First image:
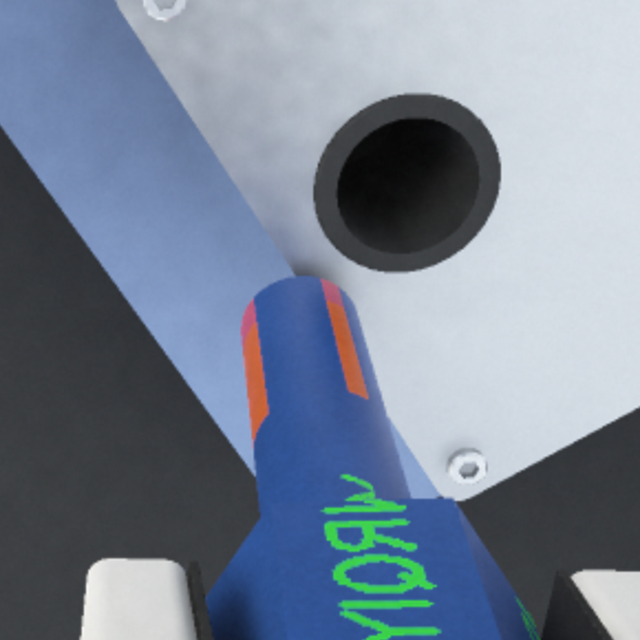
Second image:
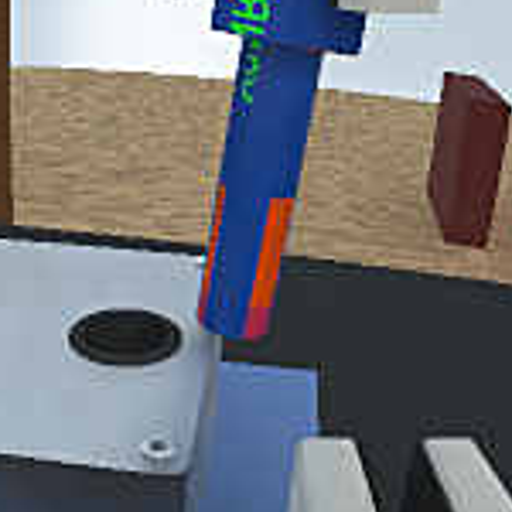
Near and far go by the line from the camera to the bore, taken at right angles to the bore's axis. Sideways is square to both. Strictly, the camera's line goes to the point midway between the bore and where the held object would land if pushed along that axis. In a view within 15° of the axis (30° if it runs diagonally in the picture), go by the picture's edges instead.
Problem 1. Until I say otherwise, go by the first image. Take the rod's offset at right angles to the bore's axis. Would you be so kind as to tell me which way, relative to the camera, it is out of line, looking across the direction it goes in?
Away from the camera

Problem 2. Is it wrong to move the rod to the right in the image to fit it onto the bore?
No

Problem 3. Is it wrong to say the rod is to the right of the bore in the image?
Yes

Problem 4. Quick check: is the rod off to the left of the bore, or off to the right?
It's off to the left.

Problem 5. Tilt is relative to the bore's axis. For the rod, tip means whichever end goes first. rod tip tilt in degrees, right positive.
5

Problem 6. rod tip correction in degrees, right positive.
-5

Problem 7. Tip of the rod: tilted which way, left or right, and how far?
5° to the right
